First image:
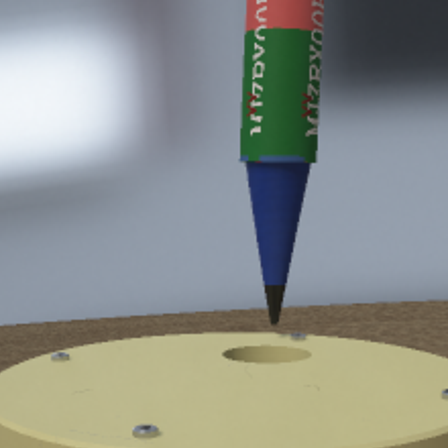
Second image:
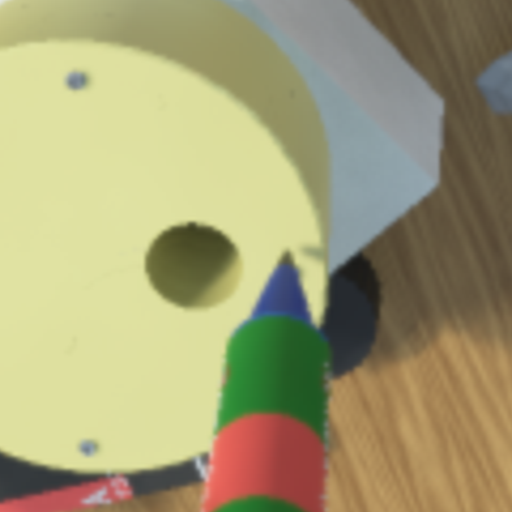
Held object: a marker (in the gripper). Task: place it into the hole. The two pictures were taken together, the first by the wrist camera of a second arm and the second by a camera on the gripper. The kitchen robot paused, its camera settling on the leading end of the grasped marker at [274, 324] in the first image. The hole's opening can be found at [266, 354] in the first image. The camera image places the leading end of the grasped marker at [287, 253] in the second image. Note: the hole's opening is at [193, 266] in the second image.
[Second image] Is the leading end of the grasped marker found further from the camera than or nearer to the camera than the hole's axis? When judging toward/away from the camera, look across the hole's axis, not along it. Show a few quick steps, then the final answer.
The second image: leading end at [287, 253], hole at [193, 266]
The first image: leading end at [274, 324], hole at [266, 354]
Let g be the gap along the axis, d the offset away from the second image's camera, and s the offset to the right in the second image
s ≈ 18.2 mm
In the second image it looks -6.5 mm out along the axis: 0.48 g + 0.88 d - 0.06 s = -6.5
In the first image it looks 7.3 mm out along the axis: 0.98 g - 0.09 d + 0.17 s = 7.3
Solving: g = 3.5 mm, d = -8.1 mm
Final answer: nearer
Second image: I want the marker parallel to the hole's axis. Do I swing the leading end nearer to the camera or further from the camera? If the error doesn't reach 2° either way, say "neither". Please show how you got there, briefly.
If it were straight, the marker would be seen about 27° from end-on
It's seen about 27° from end-on
Its tail end leans 27 - 27 = 0°
Final answer: neither
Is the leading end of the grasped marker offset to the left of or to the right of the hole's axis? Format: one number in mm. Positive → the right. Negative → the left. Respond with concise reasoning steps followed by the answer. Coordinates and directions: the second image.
Leading end at [287, 253], hole at [193, 266]
Gap along the axis ≈ 3.5 mm
Pushed straight in, it lands at [288, 246]
Its miss has a component of 89.9 px to the right
Scale that way ≈ 4.94 px/mm
Offset = 89.9 / 4.94 = 18.2 mm
Final answer: 18.2
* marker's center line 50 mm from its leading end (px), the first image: [279, 117]
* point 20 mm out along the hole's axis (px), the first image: [268, 264]
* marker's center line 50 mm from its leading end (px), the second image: [274, 390]
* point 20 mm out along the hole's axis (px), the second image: [183, 315]
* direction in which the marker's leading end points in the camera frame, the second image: [0.02, -0.59, 0.80]
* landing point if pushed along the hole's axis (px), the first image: [274, 338]
